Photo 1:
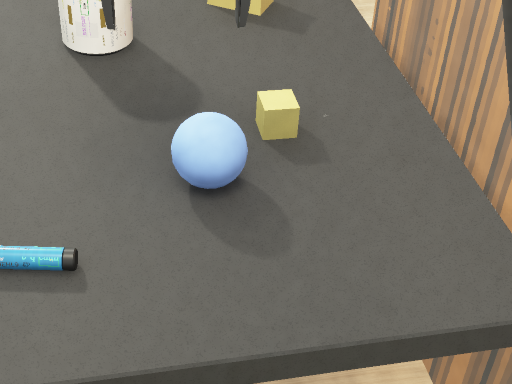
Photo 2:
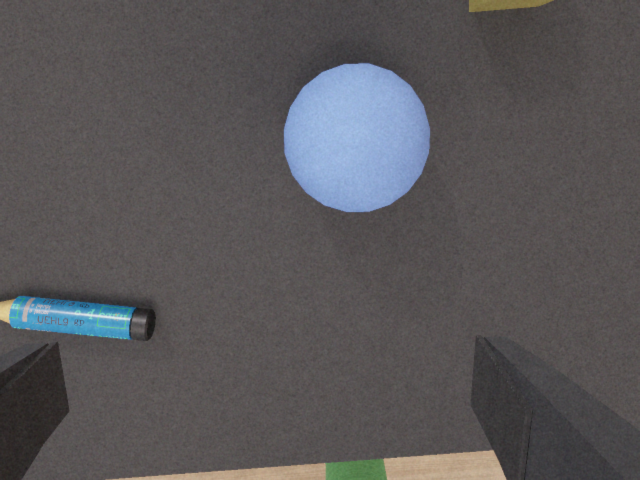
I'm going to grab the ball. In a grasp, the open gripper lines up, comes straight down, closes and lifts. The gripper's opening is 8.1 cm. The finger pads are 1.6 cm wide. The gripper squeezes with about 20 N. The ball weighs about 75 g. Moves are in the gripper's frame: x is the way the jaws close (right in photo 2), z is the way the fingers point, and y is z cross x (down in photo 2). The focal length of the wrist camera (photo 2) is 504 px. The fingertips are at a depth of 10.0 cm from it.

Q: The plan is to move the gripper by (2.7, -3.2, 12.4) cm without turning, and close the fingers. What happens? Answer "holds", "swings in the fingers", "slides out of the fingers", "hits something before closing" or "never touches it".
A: holds

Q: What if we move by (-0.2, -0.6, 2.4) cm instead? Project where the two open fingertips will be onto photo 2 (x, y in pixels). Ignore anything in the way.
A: (99, 300) and (436, 295)

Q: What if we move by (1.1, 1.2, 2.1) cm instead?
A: (158, 373) and (489, 368)

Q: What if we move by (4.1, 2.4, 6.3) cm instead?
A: (290, 338) and (533, 334)
